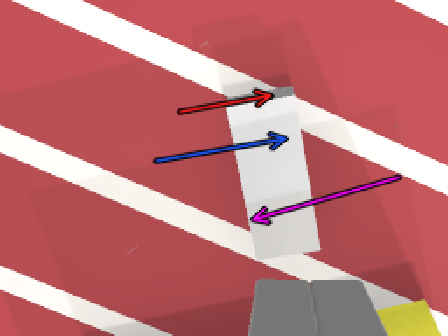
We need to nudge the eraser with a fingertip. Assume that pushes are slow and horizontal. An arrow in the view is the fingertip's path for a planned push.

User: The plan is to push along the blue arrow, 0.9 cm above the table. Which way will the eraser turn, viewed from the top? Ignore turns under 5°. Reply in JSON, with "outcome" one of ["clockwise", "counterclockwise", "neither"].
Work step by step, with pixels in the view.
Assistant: The push goes from [156, 161] to [285, 138].
In the view, it goes mostly right.
The center of mass is at [274, 174].
The push's line passes above the center of mass.
Pushing right, above the center of mass, turns it clockwise.
Answer: {"outcome": "clockwise"}
